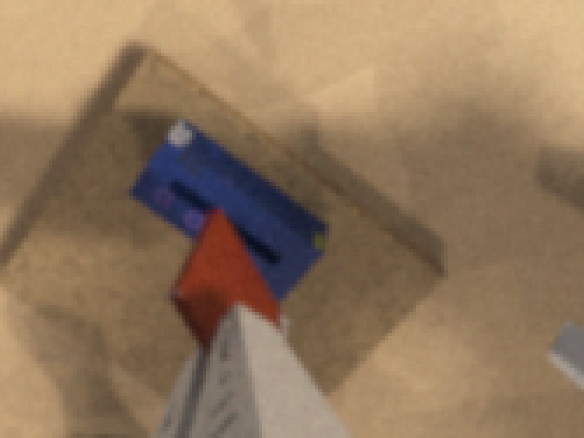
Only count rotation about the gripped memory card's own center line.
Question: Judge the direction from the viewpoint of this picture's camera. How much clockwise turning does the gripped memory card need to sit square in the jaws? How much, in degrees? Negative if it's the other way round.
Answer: -24
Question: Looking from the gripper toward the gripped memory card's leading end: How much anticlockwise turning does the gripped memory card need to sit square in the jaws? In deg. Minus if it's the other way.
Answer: 24
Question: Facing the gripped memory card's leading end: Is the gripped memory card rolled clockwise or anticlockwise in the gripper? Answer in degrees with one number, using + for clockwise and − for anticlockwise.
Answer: -24
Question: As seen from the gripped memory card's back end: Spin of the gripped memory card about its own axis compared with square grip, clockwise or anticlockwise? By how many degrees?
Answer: Clockwise, 24 degrees
